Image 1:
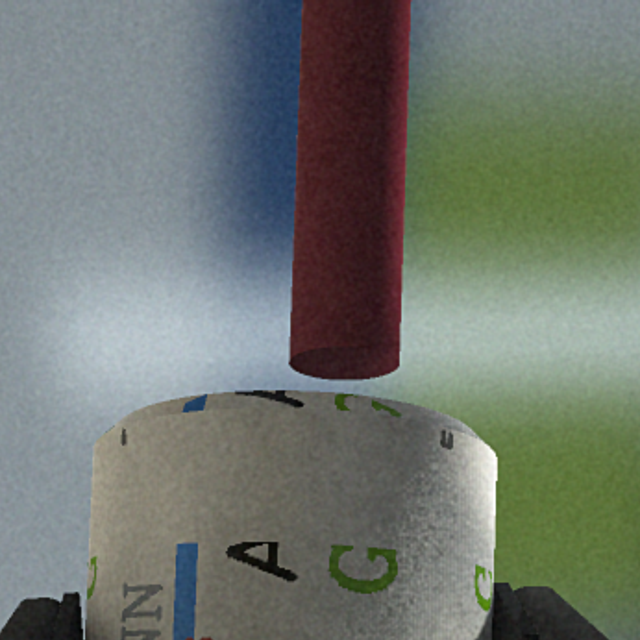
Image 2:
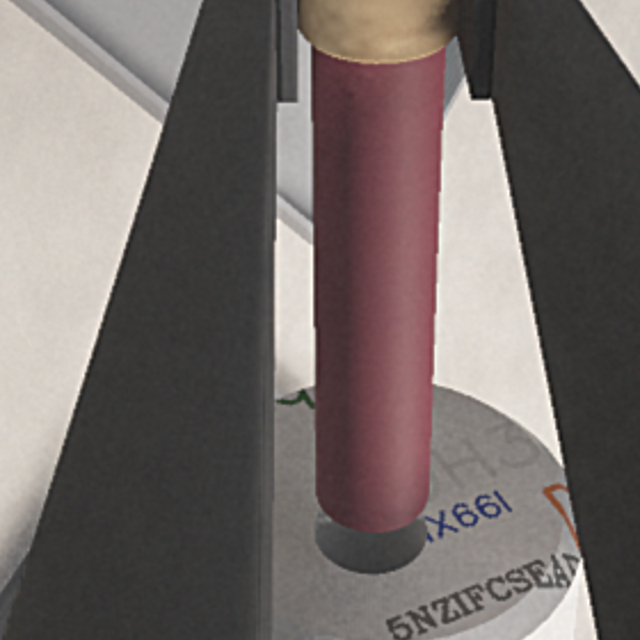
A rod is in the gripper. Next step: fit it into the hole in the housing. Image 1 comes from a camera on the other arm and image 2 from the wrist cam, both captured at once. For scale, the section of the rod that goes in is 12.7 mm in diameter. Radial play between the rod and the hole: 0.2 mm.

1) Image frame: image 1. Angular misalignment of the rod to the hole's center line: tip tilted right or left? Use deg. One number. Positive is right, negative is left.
0
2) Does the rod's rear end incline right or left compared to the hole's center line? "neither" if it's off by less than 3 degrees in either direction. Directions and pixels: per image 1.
neither
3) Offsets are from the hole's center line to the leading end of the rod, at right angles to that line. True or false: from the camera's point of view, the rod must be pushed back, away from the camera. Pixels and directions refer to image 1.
True
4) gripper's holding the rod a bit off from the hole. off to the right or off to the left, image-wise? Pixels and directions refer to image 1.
to the right
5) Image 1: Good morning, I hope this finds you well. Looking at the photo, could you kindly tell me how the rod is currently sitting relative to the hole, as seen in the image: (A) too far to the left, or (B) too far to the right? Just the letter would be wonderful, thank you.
B
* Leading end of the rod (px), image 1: (343, 364)
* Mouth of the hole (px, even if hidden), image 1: (327, 433)
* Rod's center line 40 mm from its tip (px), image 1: (355, 26)
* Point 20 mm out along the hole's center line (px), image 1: (333, 263)
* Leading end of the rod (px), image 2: (372, 489)
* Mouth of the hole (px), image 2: (370, 529)
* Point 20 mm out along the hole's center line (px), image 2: (372, 394)
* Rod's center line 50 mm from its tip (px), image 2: (377, 98)
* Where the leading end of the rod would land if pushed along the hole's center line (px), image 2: (371, 541)
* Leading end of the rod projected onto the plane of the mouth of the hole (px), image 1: (341, 432)
